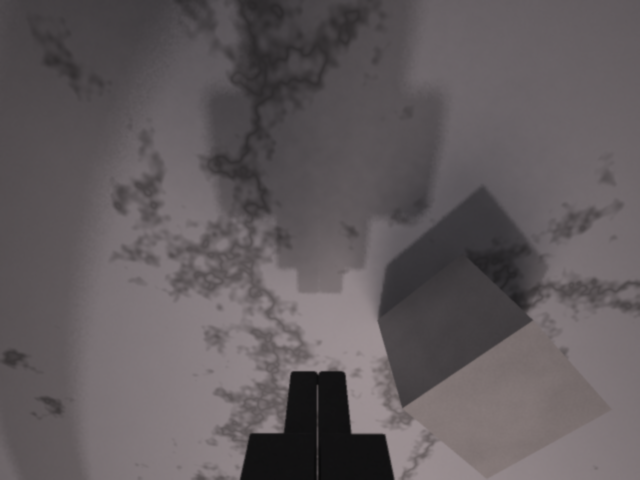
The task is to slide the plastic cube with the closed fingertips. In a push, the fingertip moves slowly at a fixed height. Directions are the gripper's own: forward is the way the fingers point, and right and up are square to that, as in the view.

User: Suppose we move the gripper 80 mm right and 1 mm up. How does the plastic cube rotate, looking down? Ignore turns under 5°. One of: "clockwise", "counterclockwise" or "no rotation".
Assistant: no rotation

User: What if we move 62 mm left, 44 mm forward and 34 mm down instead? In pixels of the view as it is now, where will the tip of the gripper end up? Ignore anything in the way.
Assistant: (220, 371)

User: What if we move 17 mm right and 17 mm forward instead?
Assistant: (351, 358)

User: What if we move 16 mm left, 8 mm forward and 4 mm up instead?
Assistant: (285, 365)

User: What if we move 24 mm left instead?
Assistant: (267, 384)

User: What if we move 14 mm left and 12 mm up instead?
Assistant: (287, 363)

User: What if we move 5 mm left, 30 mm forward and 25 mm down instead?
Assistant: (310, 377)

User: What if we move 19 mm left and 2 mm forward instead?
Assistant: (277, 380)
